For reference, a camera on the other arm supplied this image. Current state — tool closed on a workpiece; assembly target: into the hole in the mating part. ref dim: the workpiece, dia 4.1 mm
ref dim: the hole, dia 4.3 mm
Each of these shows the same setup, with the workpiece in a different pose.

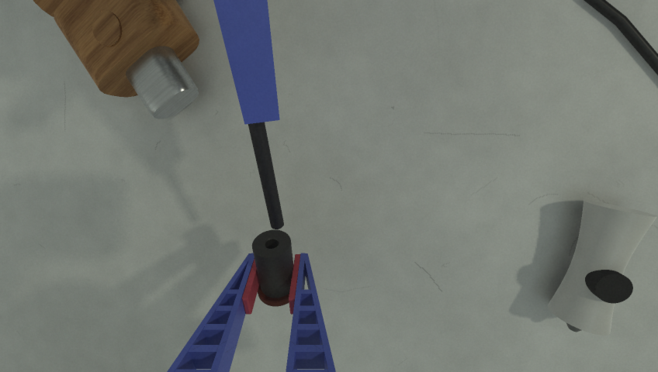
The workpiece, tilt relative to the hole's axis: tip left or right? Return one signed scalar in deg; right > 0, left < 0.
3

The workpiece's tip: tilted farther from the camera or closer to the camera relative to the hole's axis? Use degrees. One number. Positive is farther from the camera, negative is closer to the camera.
-4

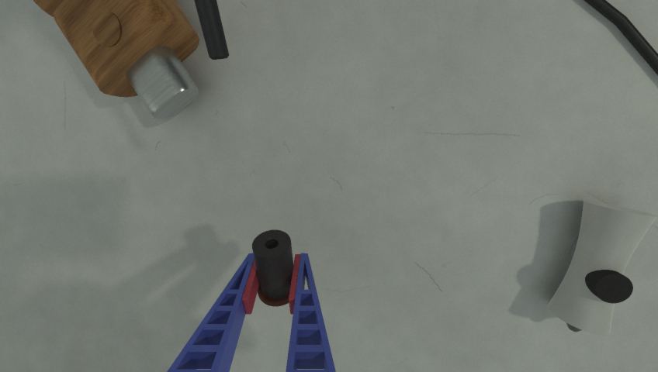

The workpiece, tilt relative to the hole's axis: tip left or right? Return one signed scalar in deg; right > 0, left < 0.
3

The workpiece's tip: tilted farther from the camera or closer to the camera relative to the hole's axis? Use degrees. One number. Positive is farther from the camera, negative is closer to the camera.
-6

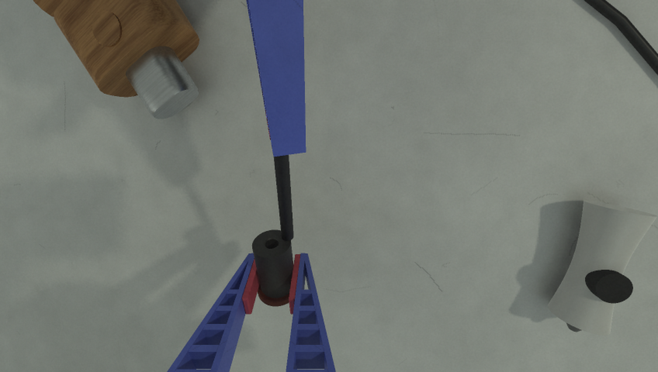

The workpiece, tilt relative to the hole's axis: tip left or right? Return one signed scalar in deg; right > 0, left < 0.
-1

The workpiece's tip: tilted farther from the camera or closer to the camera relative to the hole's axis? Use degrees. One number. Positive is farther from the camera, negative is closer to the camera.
2

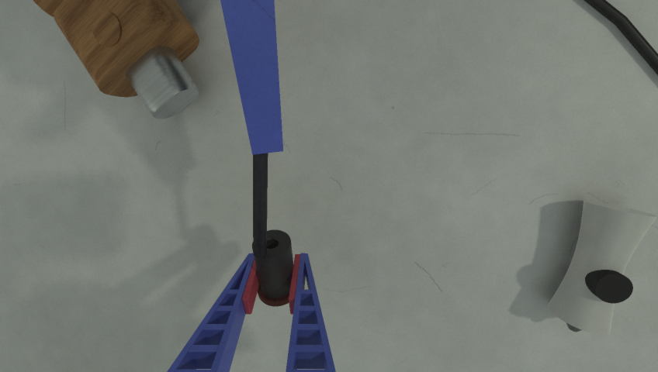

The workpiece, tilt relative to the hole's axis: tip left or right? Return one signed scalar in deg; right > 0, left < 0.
-9

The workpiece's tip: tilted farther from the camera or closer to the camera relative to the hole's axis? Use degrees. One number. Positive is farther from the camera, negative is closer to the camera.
-14

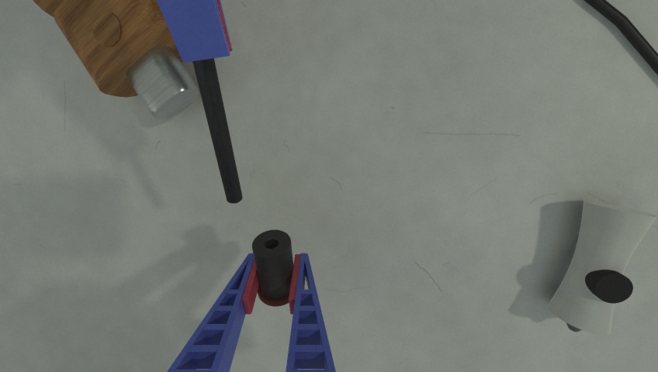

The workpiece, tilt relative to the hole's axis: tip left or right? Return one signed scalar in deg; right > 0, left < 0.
0

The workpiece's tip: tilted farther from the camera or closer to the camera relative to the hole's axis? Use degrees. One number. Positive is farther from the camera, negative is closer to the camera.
0

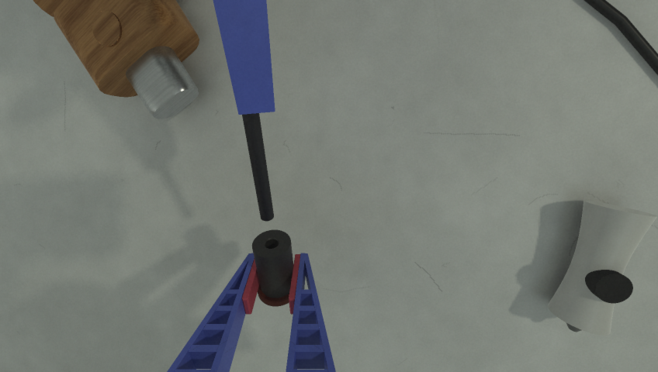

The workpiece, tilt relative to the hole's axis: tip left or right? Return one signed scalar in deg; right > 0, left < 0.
0

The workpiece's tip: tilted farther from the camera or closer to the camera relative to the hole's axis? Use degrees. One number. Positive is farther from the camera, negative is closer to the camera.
0

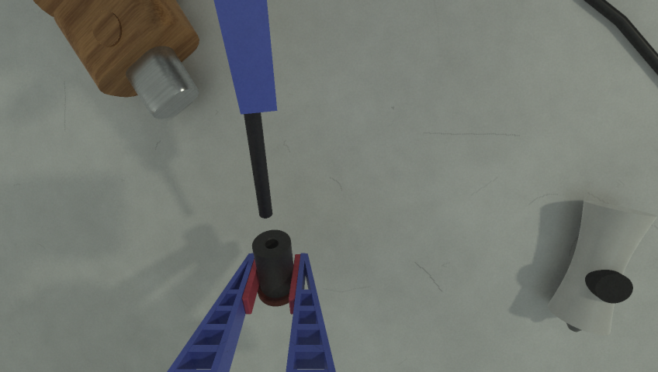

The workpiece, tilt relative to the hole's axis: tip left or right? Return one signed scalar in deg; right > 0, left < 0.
-1

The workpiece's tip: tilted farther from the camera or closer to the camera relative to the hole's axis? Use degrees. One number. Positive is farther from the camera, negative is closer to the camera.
2
